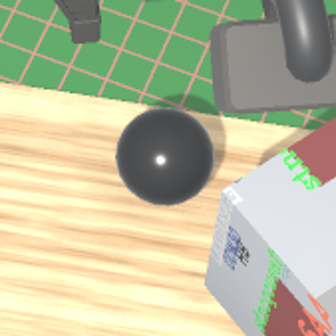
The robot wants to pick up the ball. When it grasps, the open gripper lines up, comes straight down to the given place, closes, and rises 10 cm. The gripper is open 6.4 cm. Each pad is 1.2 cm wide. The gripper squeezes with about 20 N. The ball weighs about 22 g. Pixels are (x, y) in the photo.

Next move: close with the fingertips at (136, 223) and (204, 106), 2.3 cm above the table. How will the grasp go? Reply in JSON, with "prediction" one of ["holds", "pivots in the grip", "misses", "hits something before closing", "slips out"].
{"prediction": "holds"}
